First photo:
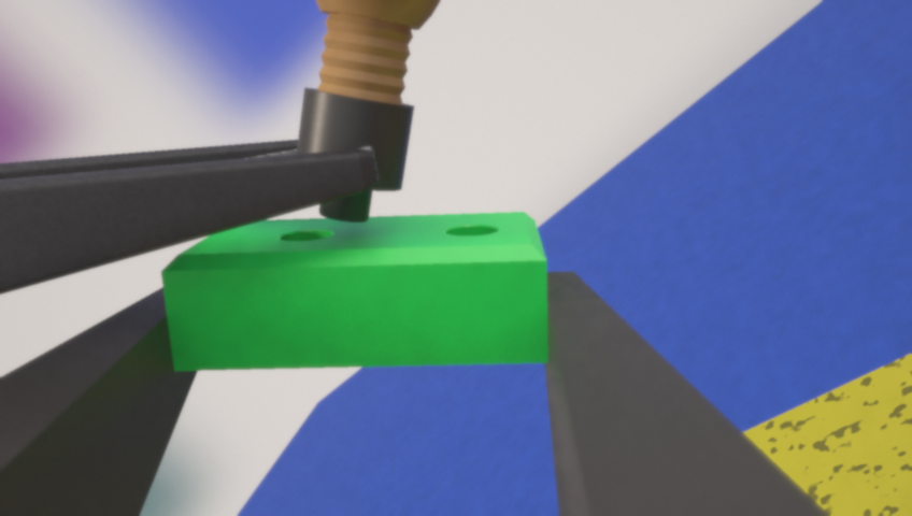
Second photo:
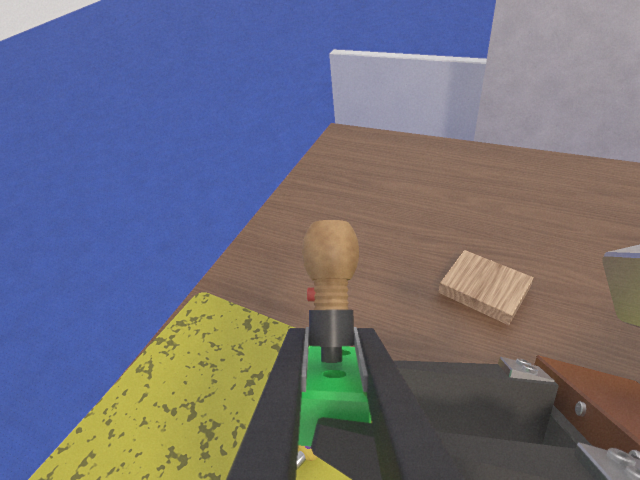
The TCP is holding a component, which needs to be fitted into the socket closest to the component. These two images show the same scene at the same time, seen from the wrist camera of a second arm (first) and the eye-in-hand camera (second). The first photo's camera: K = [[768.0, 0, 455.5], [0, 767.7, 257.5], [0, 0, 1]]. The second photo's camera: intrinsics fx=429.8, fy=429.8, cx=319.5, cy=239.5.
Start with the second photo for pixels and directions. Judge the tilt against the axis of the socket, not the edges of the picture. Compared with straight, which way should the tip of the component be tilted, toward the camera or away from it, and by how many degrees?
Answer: Away from the camera, 12°
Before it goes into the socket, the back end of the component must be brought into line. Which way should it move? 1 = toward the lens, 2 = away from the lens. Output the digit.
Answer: 1
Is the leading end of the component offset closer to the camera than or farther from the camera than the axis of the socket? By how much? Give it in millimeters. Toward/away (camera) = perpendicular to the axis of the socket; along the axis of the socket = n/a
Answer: 5.6 mm farther
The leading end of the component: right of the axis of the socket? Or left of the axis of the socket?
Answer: Left
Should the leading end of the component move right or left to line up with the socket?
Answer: Right
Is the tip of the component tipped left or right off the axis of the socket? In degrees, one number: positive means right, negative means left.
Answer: 1
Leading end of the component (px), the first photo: (343, 217)
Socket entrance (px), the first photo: (306, 235)
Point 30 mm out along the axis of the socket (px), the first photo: (287, 21)
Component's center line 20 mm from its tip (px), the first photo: (362, 79)
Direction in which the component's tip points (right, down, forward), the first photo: [-0.17, 0.96, 0.21]
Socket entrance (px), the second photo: (334, 373)
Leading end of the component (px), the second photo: (331, 361)
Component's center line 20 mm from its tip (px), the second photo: (331, 302)
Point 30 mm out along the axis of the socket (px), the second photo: (334, 283)
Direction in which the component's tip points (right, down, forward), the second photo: [0.01, 0.99, -0.17]
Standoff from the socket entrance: 2.2 mm
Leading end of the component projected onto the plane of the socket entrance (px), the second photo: (331, 368)
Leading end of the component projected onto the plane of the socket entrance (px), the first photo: (344, 231)
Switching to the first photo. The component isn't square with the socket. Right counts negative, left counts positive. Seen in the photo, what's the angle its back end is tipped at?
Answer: -12°
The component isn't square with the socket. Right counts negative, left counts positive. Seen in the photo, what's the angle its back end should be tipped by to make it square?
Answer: 12°
